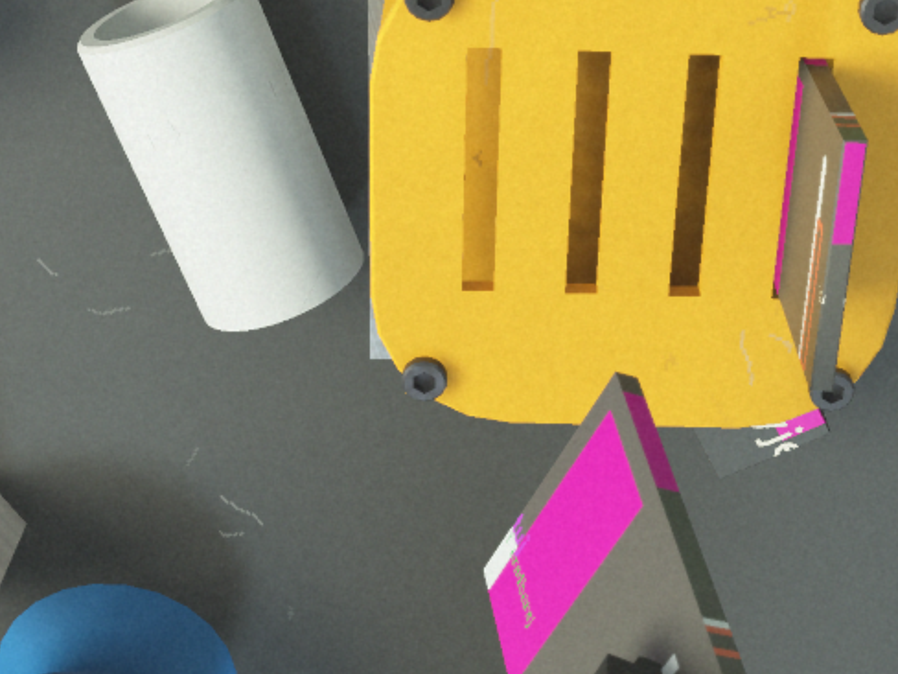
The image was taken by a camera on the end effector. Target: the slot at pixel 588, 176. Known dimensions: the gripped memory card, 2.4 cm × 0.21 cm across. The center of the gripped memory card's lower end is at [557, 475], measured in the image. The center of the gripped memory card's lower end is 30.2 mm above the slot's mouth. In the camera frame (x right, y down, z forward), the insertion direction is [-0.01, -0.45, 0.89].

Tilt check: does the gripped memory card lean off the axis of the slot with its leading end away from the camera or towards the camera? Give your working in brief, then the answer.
If it were straight, the gripped memory card would be seen about 33° from end-on
It's seen about 47° from end-on
Its tail end leans 47 - 33 = 14° away from the camera, so its leading end points towards the camera
Answer: Towards

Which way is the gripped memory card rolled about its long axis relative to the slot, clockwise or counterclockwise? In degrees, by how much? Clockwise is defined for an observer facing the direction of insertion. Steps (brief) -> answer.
Across its leading end, its midline runs from [546, 473] to [567, 478]
Matched to the slot, that would run from [544, 476] to [569, 474]
So it's rolled about 24° clockwise
Answer: Clockwise, 24°

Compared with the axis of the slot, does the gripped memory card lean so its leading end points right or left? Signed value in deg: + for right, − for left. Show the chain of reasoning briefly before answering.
Leading end at [557, 475]
10 mm back along its center line: [583, 565]
If it were straight, that would be at [561, 545]
The difference has a component of 19.8 px right
At about 12.7 px/mm, that's 19.8 / 12.7 = 1.6 mm
Its tail end leans asin(1.6 / 10) = 9° that way, so its leading end points left
Answer: -9

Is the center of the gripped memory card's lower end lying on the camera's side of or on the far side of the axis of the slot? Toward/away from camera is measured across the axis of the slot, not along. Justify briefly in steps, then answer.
Leading end at [557, 475], slot at [588, 176]
Gap along the axis ≈ 30.2 mm
Pushed straight in, it lands at [547, 308]
Its miss has a component of 127.9 px away from the camera
Scale that way ≈ 9.25 px/mm
Offset = 127.9 / 9.25 = 13.8 mm
Answer: Far side

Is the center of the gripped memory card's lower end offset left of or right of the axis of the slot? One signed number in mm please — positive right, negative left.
-5.2

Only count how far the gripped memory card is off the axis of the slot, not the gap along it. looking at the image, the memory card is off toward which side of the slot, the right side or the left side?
the left side

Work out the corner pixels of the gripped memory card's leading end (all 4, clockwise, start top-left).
[614, 369], [637, 375], [504, 572], [483, 567]

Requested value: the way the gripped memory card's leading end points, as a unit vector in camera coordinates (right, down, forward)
[-0.19, -0.63, 0.76]

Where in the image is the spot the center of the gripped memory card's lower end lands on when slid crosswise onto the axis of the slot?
[607, 324]
